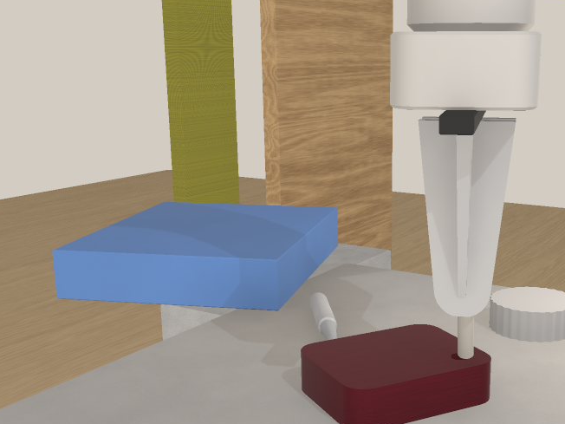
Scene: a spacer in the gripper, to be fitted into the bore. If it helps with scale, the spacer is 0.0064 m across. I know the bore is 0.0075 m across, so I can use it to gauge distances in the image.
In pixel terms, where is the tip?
[465, 353]
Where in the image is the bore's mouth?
[459, 356]
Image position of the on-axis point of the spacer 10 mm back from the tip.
[465, 334]
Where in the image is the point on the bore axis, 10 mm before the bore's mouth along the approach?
[460, 333]
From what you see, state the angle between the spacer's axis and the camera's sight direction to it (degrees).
51
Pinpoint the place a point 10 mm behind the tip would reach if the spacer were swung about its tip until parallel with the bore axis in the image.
[466, 330]
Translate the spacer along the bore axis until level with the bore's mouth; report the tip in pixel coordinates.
[465, 356]
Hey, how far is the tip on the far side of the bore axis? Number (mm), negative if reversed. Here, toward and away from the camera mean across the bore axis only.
0.4
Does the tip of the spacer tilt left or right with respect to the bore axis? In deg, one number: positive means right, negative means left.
1
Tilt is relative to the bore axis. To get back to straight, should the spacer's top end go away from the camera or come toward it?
Away
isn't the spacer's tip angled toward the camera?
no
